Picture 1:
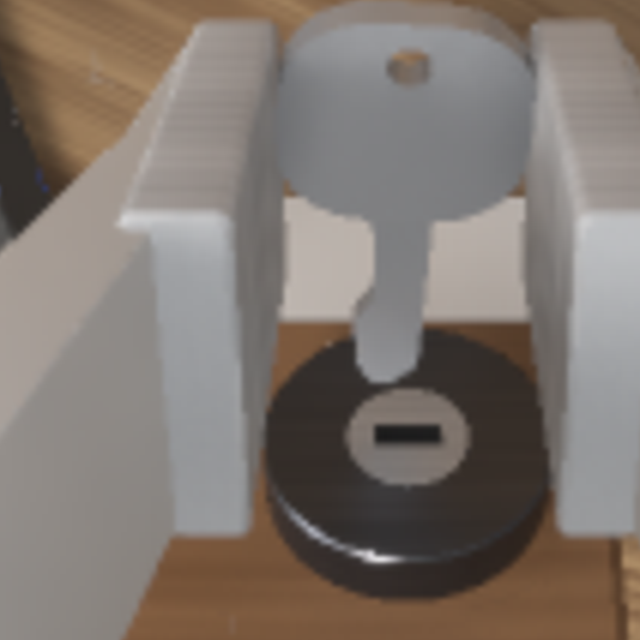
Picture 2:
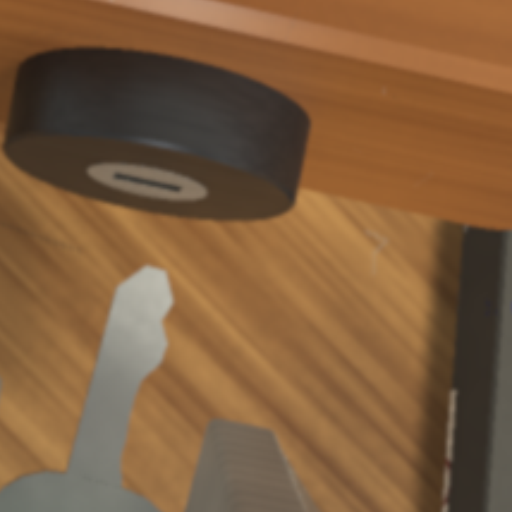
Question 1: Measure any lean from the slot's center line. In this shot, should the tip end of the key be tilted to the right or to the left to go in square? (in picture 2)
It should be tilted to the left.

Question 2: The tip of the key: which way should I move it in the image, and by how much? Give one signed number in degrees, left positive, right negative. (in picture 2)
4°

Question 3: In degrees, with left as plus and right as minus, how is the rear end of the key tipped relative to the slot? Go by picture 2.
+4°

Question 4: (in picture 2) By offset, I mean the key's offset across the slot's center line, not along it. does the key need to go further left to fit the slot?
yes

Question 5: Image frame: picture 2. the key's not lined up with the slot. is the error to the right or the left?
to the right

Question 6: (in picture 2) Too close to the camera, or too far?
Too far.

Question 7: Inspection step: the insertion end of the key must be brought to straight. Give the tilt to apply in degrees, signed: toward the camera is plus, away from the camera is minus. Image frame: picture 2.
-3°

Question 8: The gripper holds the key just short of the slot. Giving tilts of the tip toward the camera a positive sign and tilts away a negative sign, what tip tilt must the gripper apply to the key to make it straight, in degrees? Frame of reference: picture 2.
-3°
